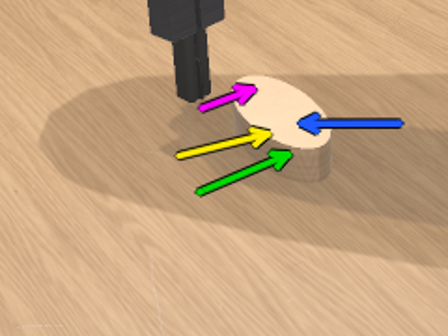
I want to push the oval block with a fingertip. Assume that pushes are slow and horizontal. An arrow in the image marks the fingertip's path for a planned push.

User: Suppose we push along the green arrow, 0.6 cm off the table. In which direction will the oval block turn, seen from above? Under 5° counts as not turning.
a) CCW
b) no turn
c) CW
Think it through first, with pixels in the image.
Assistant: The push goes from (199, 192) to (288, 154).
In the image, it goes mostly right.
The center of mass is at (280, 126). Projected to the push's height, it's at (281, 134).
The push's line passes below the center of mass.
Pushing right, below the center of mass, turns it counterclockwise.
Answer: a
